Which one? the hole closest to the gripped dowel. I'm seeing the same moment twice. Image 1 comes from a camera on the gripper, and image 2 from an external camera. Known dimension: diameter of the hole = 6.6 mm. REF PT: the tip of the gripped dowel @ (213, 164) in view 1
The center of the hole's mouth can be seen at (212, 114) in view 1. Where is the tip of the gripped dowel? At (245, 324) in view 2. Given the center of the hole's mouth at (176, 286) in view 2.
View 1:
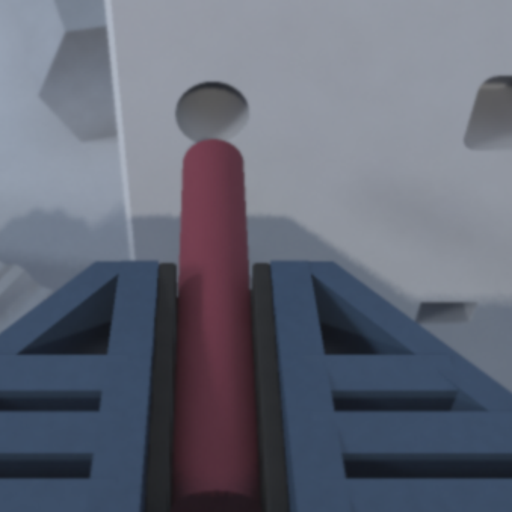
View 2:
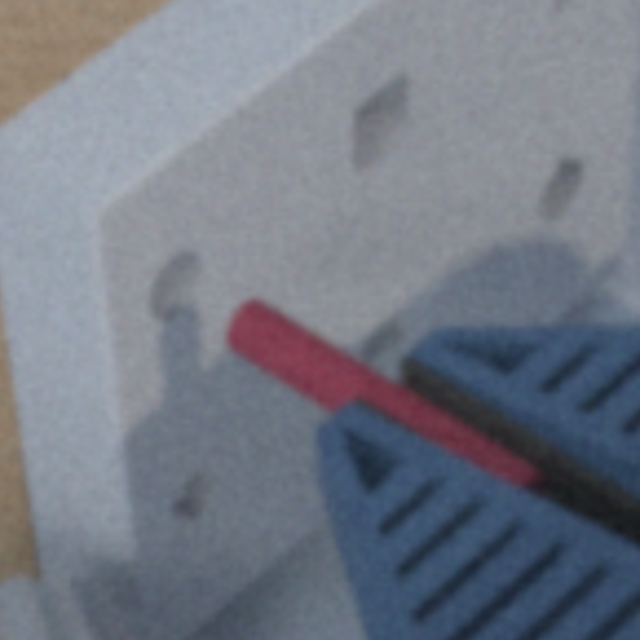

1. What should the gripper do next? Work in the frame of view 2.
It's lined up and straight, so push it straight in.
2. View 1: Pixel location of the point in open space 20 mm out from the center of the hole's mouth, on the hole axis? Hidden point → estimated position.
(214, 273)
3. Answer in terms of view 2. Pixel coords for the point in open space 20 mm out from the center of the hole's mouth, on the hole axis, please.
(352, 395)
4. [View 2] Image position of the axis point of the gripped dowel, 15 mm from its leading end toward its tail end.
(379, 408)
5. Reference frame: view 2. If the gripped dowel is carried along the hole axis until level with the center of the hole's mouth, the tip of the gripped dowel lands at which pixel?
(175, 281)
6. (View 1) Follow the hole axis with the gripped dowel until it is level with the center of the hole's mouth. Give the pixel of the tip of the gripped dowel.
(212, 109)
